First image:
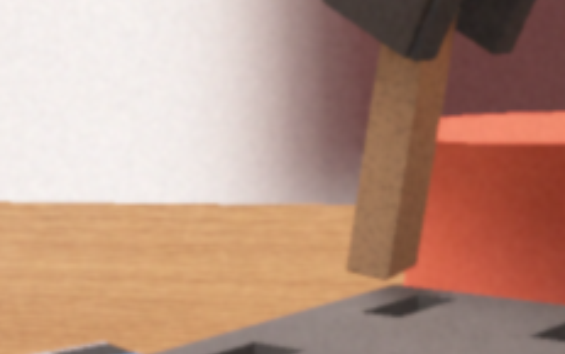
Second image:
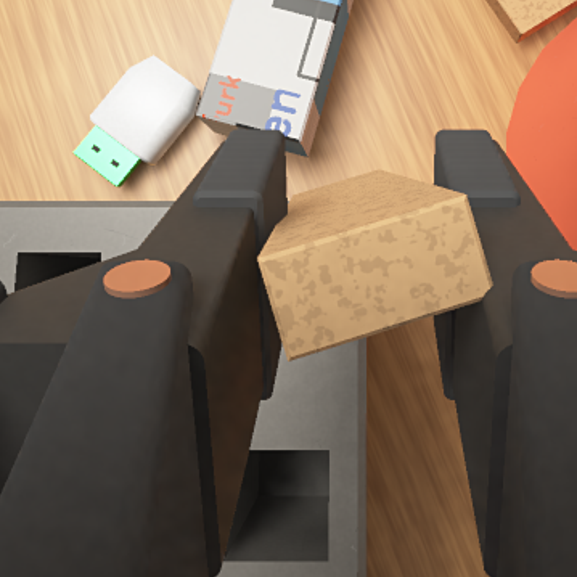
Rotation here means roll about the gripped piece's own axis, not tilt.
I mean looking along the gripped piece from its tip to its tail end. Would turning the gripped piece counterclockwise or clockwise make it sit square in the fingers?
Counterclockwise
